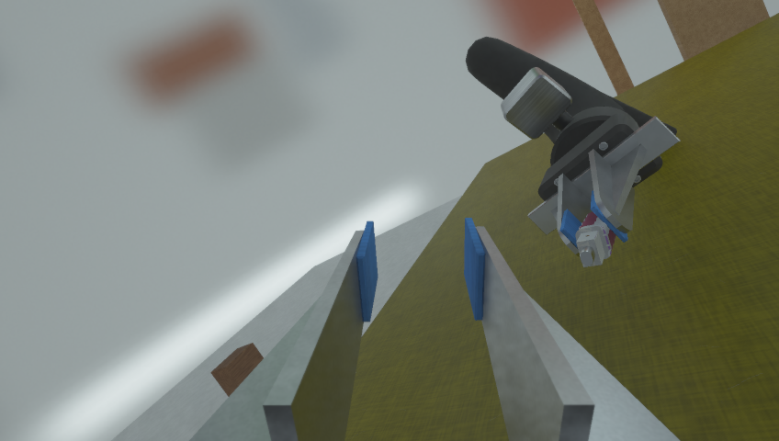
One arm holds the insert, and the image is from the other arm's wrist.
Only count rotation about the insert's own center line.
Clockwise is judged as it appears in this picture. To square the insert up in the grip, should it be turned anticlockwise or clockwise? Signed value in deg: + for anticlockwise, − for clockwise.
+24.5

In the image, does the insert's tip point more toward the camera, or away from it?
toward

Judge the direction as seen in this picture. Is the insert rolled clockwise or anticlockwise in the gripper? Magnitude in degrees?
24.5° clockwise
